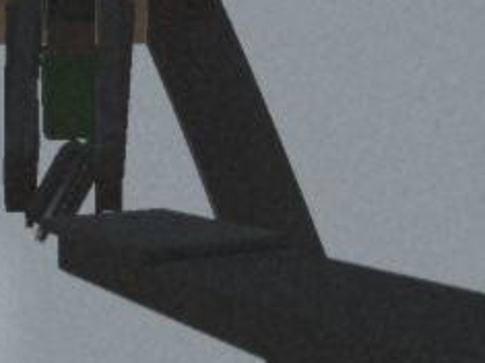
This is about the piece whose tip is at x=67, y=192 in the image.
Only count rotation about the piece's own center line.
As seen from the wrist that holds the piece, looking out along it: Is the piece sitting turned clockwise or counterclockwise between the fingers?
counterclockwise
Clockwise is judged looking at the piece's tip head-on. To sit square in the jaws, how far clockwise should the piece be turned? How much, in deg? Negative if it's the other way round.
-29
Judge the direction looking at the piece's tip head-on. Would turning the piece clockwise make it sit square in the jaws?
no
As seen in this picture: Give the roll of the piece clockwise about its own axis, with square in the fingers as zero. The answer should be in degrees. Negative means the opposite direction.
29
